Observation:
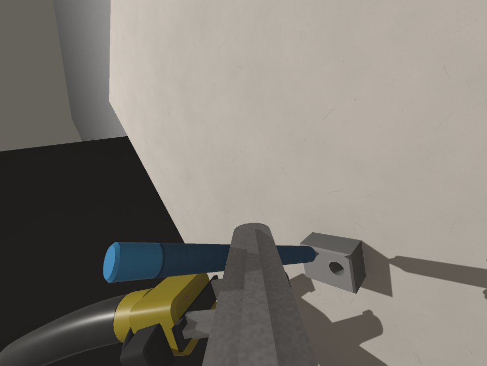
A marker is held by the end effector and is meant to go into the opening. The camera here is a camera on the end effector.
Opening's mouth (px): (336, 268)
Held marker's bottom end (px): (318, 253)
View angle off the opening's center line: 43°
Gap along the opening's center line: 17 mm
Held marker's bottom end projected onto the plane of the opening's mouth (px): (327, 243)
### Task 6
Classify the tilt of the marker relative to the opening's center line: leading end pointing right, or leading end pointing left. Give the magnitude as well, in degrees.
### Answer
Right, 14°
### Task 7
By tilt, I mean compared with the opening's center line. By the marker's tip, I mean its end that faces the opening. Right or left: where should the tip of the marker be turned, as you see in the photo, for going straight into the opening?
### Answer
left
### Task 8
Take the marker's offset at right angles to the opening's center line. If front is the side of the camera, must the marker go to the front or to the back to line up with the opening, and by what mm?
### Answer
To the back, 15 mm.
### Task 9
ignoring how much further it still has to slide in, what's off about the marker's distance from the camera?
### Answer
it's too close
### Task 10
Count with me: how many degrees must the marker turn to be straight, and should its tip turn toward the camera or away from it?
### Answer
26 degrees, toward the camera.
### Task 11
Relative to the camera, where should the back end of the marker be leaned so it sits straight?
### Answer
Away from the camera
